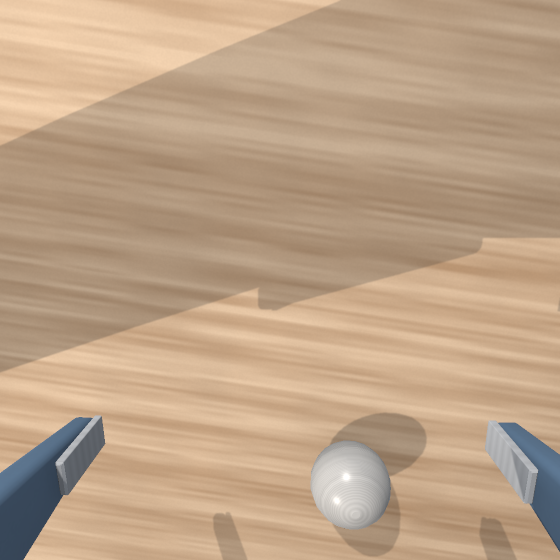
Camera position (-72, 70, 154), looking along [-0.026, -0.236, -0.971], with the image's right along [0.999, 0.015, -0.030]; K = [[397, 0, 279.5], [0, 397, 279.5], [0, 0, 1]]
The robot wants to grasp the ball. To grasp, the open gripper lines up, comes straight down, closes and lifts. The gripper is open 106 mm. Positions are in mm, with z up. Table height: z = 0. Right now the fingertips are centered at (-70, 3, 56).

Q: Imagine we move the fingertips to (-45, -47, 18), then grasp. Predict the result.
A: It's held firmly, and lifts cleanly.

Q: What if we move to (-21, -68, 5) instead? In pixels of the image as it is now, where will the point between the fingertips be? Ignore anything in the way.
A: (399, 505)

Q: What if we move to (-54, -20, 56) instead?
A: (347, 503)

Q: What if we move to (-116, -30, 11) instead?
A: (179, 432)

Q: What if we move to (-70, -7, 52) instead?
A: (293, 452)
